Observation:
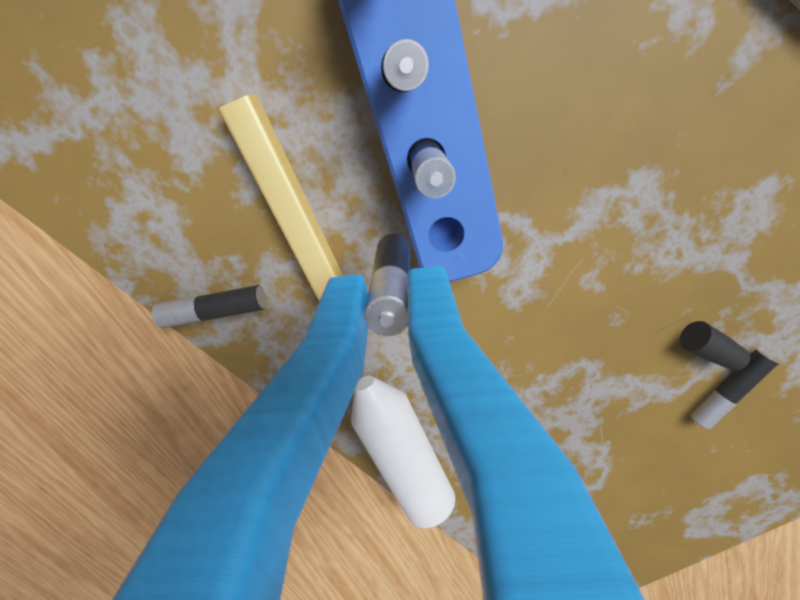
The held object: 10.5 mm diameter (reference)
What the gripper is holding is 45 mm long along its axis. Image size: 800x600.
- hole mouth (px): x=446, y=234
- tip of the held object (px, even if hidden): x=393, y=249
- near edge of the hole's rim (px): x=443, y=217
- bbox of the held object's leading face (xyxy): [377, 234, 409, 263]
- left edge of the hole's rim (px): x=428, y=238
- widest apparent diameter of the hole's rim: 37 px
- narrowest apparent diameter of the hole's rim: 34 px
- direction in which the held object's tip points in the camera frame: [0.01, -0.47, 0.88]
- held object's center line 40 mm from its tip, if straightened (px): x=395, y=309
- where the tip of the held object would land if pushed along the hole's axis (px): x=392, y=233

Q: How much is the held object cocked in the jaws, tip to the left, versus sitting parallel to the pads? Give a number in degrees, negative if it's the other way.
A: 1

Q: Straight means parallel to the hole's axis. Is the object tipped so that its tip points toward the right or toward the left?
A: Its tip points toward the right.

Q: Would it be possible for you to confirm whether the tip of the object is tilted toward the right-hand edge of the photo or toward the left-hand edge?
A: It is tilted toward the right-hand edge.

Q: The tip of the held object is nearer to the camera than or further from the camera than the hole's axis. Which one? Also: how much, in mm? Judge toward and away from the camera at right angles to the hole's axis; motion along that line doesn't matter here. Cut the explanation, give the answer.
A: nearer, 4.5 mm
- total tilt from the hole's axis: 2 deg
